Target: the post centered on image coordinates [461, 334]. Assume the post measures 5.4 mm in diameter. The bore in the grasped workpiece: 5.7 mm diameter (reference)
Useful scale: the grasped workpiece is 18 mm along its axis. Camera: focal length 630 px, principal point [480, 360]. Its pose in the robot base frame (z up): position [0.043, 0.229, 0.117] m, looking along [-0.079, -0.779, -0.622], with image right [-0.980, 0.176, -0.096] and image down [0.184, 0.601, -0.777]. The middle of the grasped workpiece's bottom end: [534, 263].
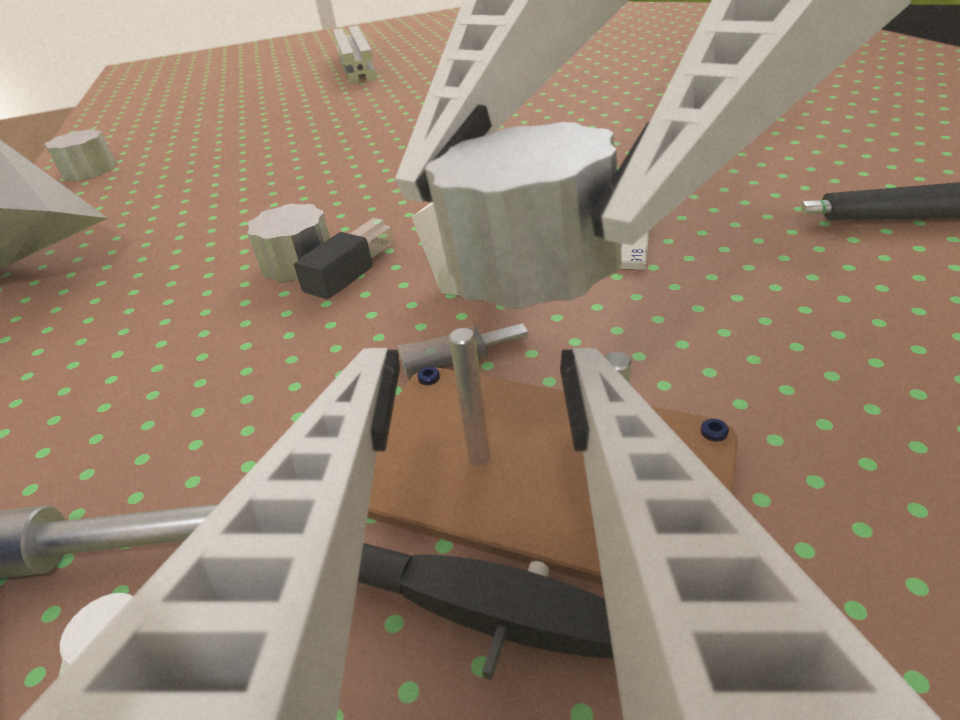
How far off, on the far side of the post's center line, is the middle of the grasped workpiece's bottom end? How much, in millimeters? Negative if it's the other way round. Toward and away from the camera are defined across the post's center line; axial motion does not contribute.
-13.2
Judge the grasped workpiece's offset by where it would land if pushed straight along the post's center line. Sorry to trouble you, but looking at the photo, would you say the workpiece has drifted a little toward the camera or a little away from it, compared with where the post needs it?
toward
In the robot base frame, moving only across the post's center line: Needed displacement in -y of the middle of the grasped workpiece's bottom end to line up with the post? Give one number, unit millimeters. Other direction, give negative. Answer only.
15.1
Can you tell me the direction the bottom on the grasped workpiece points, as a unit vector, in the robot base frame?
[-0.07, 0.07, -1.00]
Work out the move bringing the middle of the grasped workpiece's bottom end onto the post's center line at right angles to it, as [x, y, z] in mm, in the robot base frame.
[12.5, -15.1, 0.0]
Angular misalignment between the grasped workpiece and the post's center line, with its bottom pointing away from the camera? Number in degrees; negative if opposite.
-3.4
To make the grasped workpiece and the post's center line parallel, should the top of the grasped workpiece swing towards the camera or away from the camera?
towards
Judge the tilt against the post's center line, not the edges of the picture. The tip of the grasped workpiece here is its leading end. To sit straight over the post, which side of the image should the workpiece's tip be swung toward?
Left
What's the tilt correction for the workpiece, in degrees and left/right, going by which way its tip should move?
4.3° left
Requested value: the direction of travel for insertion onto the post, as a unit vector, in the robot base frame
[0.00, 0.00, -1.00]
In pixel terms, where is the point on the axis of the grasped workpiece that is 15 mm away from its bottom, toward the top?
[522, 175]
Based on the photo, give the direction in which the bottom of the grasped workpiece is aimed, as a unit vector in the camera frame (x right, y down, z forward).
[0.17, 0.80, 0.57]
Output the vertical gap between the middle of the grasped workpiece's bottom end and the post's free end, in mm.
22.6 mm
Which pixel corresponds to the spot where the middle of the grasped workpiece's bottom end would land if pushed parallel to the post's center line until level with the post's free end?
[539, 368]
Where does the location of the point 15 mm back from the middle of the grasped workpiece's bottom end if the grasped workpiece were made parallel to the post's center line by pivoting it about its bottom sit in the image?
[530, 176]
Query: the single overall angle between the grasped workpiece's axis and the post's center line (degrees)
5.4°
